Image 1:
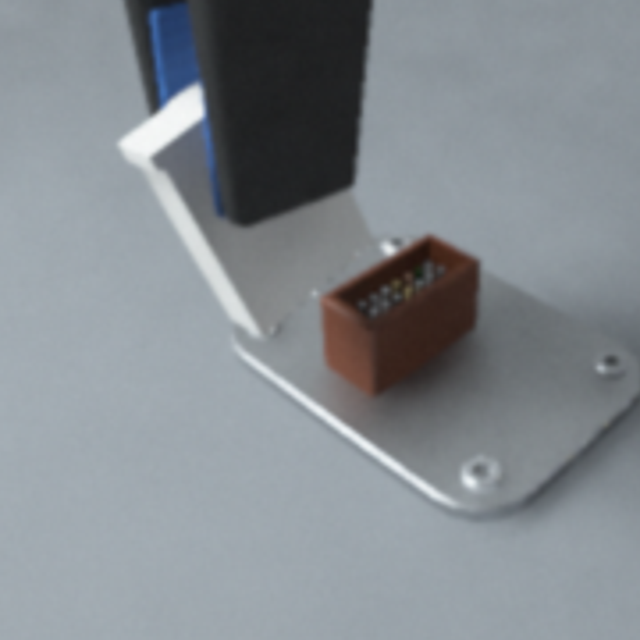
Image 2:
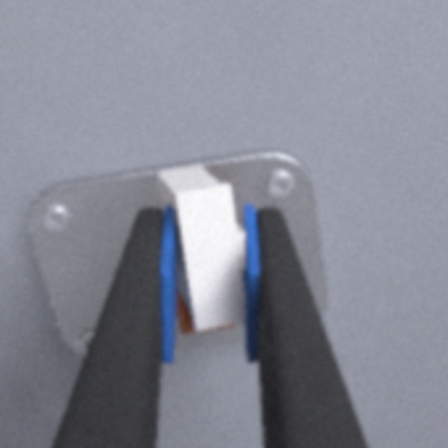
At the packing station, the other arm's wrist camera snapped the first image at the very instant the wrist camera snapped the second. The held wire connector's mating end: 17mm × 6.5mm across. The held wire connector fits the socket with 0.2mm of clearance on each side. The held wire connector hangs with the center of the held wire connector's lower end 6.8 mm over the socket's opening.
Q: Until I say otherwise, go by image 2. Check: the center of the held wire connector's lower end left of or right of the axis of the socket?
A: left
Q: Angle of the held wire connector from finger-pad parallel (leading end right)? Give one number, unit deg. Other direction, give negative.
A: -9
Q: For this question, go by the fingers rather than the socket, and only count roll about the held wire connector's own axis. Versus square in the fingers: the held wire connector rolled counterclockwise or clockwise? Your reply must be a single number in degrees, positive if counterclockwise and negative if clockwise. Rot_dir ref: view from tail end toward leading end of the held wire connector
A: 8
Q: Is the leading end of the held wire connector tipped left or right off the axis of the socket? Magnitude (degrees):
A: 9 deg left
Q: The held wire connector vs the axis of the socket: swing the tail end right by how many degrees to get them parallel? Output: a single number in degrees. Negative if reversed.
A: -9
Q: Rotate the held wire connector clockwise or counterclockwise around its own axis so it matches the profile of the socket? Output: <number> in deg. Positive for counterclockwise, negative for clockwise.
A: 3
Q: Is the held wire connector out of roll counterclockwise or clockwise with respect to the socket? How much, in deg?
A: 3 deg clockwise
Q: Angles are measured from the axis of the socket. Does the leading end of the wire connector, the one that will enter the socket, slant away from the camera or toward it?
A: away
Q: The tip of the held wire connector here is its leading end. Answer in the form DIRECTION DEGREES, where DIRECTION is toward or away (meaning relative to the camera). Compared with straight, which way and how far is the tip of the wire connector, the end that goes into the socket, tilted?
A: away 18
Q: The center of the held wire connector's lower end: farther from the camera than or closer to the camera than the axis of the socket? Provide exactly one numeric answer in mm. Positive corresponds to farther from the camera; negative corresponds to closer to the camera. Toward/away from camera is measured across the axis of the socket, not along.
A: -14.8
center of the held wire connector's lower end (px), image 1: (304, 281)
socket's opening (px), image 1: (402, 277)
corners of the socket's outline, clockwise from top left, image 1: (332, 295), (429, 238), (469, 259), (372, 321)
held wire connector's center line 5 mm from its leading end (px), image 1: (286, 248)
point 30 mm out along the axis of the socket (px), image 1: (404, 52)
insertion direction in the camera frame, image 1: [-0.04, 0.78, 0.63]
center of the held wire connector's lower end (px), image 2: (186, 223)
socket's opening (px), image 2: (198, 282)
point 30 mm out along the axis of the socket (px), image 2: (196, 394)
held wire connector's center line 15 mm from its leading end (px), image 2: (201, 243)
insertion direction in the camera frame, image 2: [0.00, -0.50, 0.87]
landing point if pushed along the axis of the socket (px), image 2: (187, 202)
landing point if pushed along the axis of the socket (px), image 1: (307, 328)
